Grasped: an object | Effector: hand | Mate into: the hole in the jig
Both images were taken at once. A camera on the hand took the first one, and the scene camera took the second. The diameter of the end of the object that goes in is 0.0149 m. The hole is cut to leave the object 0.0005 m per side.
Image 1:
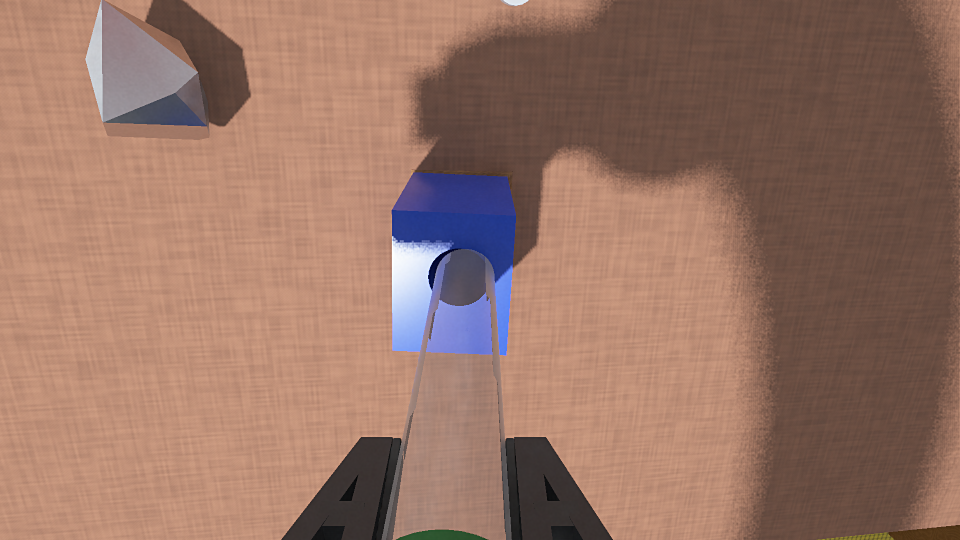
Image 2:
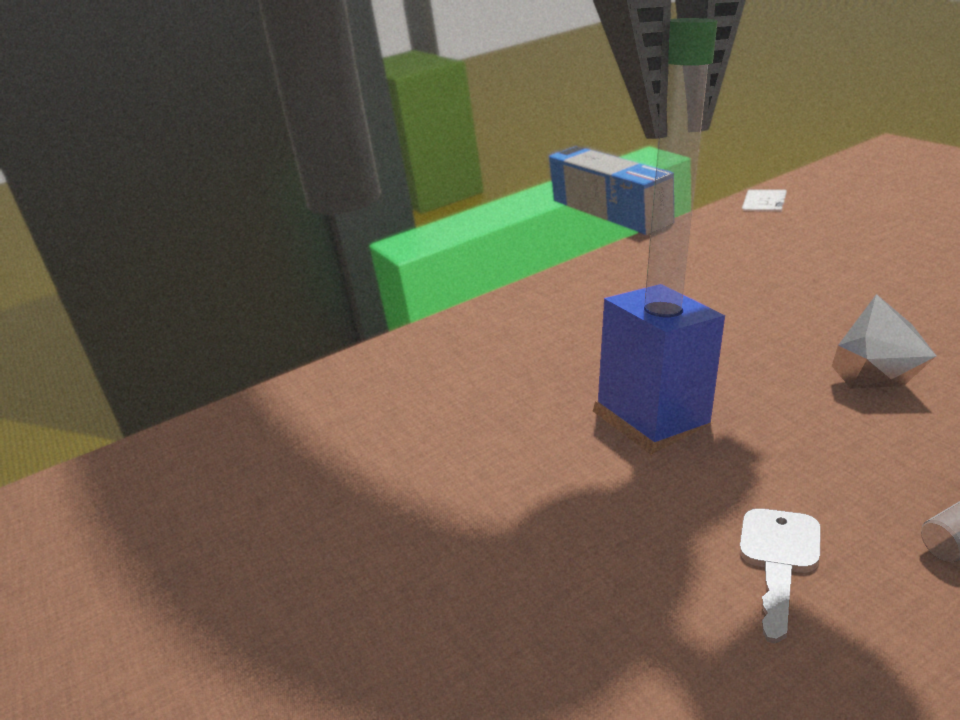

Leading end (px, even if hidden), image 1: (465, 275)
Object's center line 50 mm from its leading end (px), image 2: (674, 187)
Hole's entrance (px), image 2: (663, 309)
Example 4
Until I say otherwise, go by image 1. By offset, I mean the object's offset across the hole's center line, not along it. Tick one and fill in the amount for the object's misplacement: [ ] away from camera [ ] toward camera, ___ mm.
Toward camera, 1.2 mm
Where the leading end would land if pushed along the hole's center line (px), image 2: (662, 311)
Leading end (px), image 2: (662, 308)
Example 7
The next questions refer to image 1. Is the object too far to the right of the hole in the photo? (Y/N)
Y
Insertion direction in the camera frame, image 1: [0.00, -0.34, 0.94]
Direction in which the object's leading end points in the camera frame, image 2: [0.01, 0.89, 0.46]
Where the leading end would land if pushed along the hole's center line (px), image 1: (465, 273)
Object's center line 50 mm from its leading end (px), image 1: (458, 375)
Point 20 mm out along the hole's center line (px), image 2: (668, 263)
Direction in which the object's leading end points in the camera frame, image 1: [0.00, -0.34, 0.94]
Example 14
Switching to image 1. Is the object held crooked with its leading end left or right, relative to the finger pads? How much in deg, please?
0°
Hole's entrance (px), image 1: (458, 277)
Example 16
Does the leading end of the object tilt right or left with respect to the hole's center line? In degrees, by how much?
0°
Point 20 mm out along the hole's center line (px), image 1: (455, 309)
